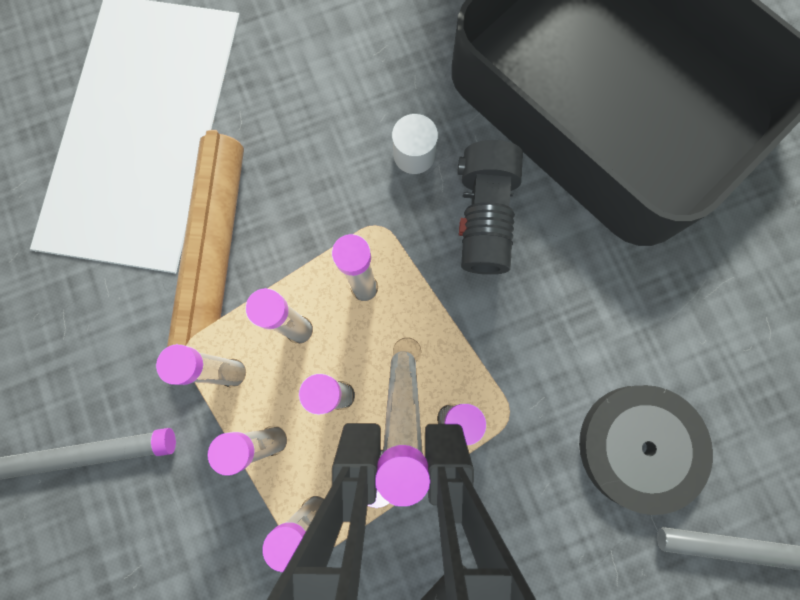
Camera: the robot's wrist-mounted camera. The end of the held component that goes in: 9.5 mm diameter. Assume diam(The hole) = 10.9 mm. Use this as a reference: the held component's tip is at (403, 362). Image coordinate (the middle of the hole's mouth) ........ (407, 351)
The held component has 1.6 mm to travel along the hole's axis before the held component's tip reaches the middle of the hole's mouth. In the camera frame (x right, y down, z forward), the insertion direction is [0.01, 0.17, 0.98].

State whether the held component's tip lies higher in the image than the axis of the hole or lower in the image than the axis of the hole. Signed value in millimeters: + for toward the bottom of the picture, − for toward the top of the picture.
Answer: 4.4
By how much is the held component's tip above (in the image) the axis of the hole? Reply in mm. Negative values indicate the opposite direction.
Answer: -4.4
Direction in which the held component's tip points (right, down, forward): [0.01, -0.18, 0.98]
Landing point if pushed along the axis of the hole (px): (403, 363)
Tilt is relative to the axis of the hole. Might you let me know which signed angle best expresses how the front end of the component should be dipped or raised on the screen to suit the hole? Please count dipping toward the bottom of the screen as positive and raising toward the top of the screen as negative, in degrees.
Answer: +20.5°
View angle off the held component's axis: 16.5 deg
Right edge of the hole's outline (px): (421, 351)
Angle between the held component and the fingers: 0.0 deg
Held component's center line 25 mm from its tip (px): (403, 384)
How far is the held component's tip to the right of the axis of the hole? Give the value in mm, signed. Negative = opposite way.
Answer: -1.5
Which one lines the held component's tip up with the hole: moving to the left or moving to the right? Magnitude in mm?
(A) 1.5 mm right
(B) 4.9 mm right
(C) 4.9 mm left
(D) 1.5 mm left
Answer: A
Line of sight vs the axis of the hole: 5.2 deg
